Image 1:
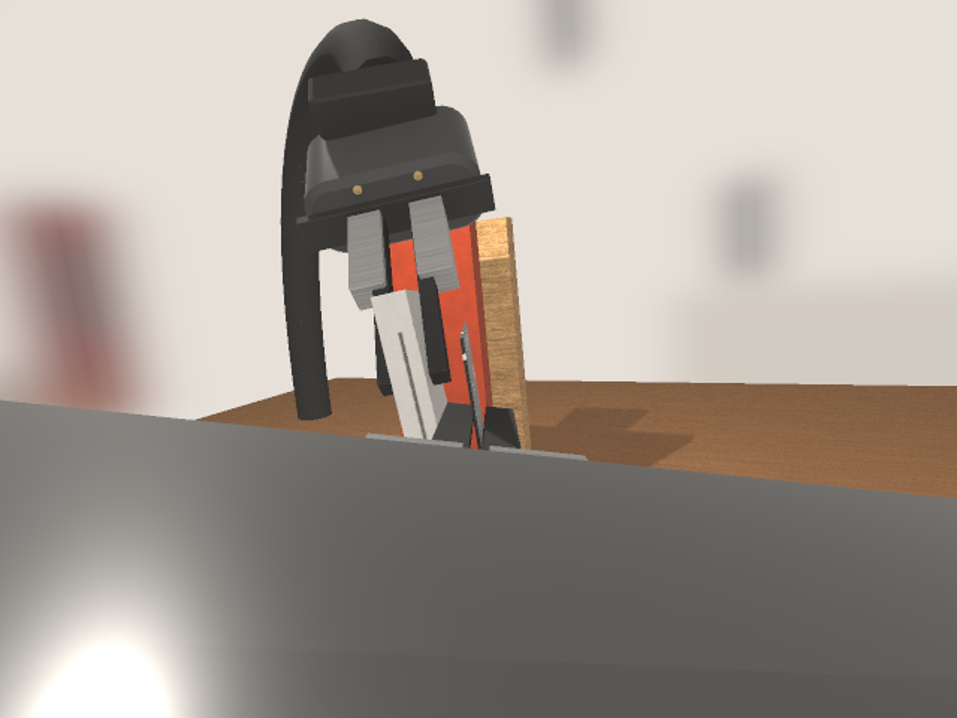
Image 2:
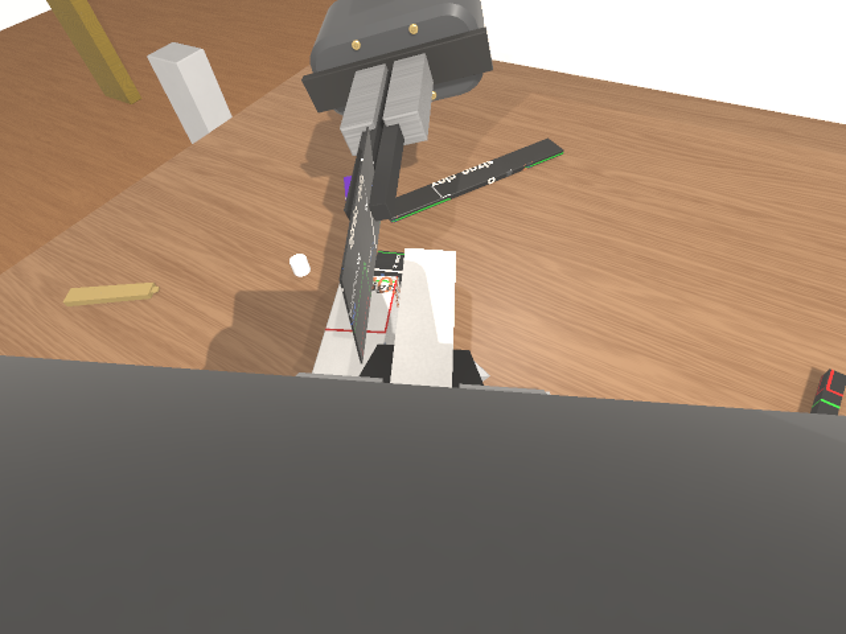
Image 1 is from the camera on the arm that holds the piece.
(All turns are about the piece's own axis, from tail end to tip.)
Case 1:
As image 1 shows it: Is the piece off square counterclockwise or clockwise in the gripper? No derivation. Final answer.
counterclockwise

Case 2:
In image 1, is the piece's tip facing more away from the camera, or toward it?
away

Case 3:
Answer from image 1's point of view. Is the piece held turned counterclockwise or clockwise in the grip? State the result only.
counterclockwise

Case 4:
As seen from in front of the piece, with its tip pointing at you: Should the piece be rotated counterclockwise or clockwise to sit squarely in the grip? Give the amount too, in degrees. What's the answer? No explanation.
15 degrees counterclockwise
